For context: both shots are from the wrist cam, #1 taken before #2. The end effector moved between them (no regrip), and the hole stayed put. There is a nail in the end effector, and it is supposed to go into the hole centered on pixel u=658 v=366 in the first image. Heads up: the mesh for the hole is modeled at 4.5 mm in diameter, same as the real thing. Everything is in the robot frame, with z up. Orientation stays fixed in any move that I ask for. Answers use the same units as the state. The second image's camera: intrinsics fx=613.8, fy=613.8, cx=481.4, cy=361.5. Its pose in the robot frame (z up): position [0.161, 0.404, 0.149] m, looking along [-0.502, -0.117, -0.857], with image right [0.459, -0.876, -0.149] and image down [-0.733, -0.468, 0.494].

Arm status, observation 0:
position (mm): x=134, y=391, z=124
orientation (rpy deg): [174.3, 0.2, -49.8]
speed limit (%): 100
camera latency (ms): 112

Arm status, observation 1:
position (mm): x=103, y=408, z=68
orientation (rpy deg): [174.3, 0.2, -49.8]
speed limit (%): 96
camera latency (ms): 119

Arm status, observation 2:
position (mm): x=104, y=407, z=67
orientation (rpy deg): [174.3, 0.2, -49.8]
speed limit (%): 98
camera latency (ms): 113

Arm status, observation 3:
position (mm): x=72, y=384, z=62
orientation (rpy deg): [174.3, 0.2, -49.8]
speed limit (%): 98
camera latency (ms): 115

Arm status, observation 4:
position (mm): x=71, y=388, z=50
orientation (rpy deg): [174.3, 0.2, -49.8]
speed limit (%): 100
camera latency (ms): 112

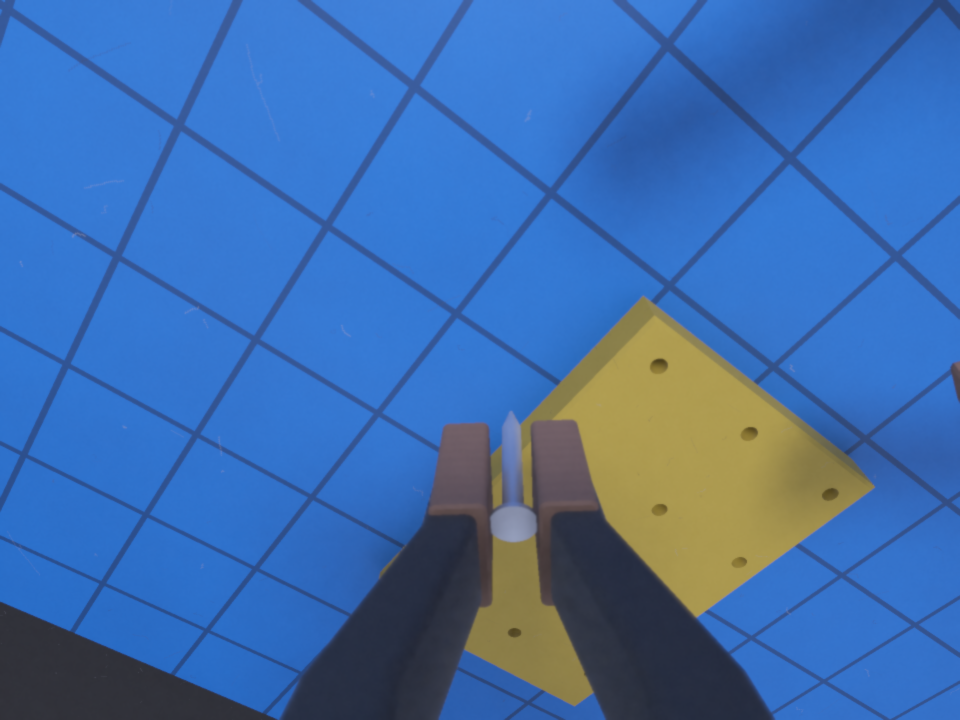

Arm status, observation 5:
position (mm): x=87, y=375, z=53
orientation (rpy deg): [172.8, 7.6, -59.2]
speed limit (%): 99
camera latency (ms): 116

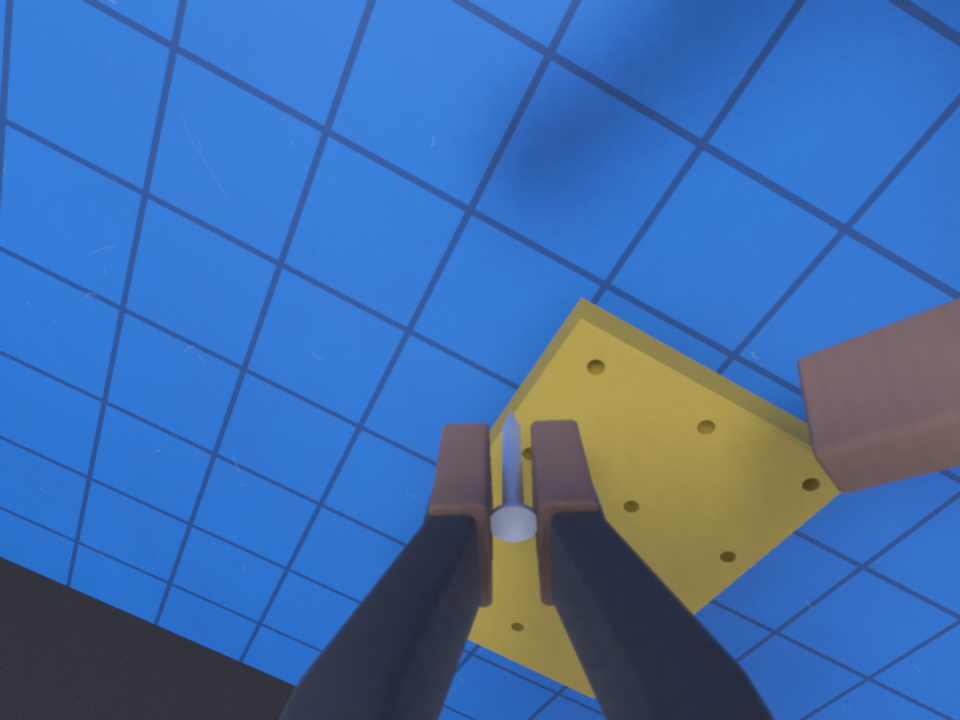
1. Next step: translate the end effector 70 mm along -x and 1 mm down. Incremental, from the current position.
x=-70, y=0, z=-1
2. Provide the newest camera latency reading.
116 ms
